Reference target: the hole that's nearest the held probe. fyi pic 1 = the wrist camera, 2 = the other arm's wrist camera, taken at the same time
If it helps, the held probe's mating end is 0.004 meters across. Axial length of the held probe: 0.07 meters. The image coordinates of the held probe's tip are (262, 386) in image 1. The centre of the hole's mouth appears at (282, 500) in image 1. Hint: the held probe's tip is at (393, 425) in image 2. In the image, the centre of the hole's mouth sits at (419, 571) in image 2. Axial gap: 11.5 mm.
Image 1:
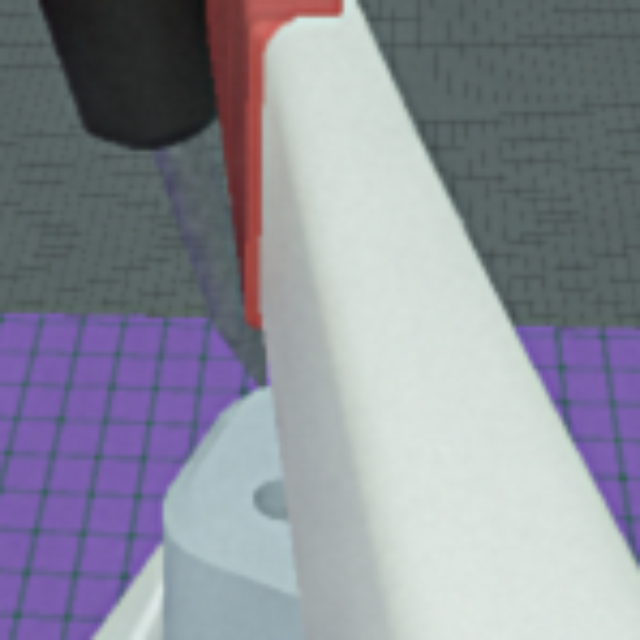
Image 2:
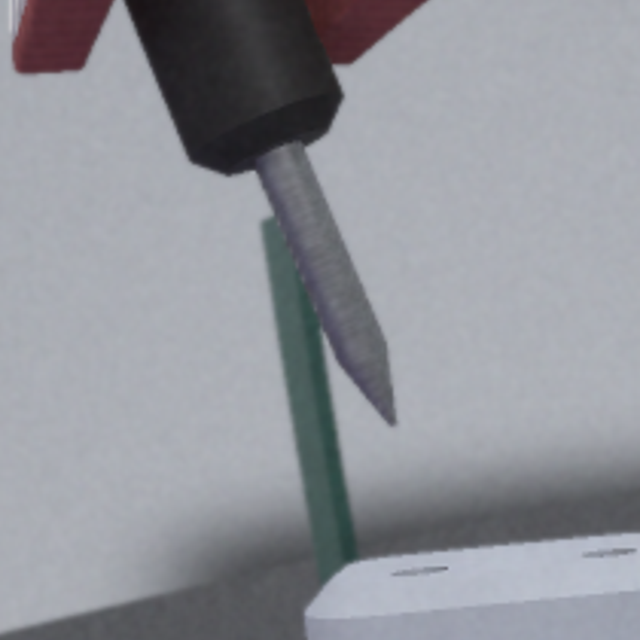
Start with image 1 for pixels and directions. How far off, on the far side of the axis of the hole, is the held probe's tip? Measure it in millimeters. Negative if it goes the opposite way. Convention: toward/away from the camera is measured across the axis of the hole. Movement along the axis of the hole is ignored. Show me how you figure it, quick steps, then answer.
Image 1: tip at (262, 386), hole at (282, 500)
Image 2: tip at (393, 425), hole at (419, 571)
Let g be the gap along the axis, d the offset away from image 1's camera, and s the offset to the right in image 1
s ≈ -1.6 mm
In image 1 it looks 7.3 mm out along the axis: 0.79 g + 0.62 d = 7.3
In image 2 it looks 11.0 mm out along the axis: 0.99 g + 0.11 d + 0.03 s = 11.0
Solving: g = 11.5 mm, d = -2.8 mm
=> -2.8

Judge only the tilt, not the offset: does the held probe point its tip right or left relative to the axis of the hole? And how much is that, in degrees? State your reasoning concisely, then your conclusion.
Tip at (262, 386)
20 mm back along its center line: (179, 146)
If it were straight, that would be at (267, 137)
The difference has a component of 87.4 px left
At about 13.8 px/mm, that's 87.4 / 13.8 = 6.3 mm
Its back end leans asin(6.3 / 20) = 18° that way, so its tip points right
=> right, 18°
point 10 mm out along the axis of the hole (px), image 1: (284, 382)
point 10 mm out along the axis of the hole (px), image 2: (406, 443)
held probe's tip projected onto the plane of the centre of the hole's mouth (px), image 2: (409, 577)
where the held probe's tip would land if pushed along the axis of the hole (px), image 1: (260, 524)

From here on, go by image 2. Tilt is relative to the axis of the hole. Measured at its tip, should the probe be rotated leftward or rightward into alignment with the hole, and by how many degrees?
Leftward, 18°
